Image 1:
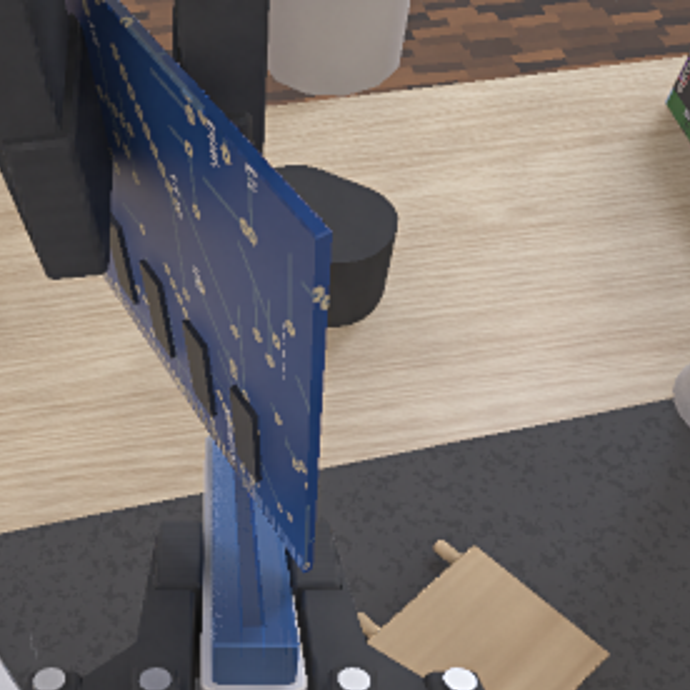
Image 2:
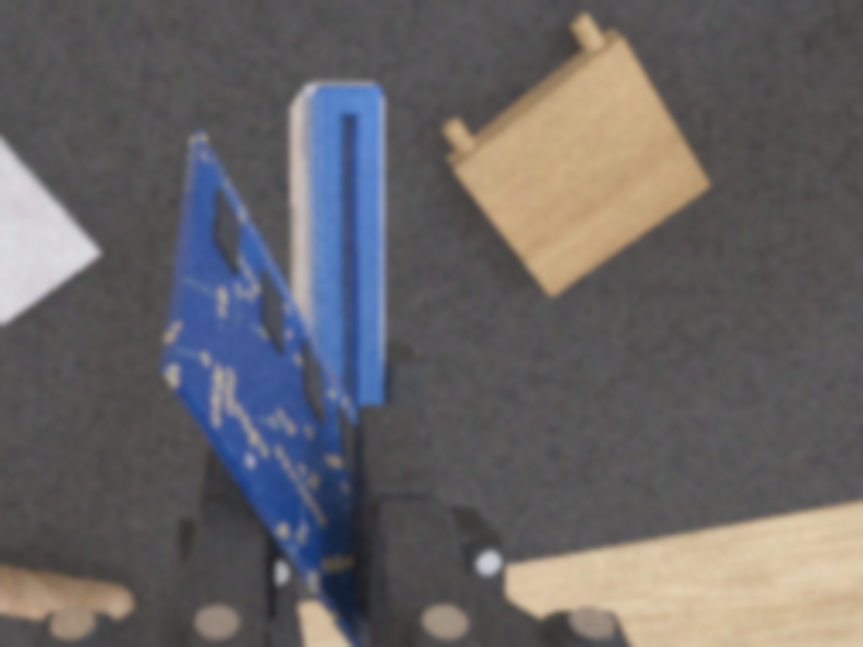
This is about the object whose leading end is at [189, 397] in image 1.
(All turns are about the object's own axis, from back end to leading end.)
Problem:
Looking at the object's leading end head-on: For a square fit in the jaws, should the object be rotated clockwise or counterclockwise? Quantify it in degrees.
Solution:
26° counterclockwise
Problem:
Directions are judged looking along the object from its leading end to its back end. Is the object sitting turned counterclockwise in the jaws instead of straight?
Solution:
No
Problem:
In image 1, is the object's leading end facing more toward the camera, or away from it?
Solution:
Away
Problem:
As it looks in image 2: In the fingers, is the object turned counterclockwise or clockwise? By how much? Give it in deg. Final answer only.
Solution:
26° counterclockwise
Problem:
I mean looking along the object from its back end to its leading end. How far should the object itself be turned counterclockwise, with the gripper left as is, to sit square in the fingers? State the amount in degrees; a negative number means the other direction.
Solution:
-26
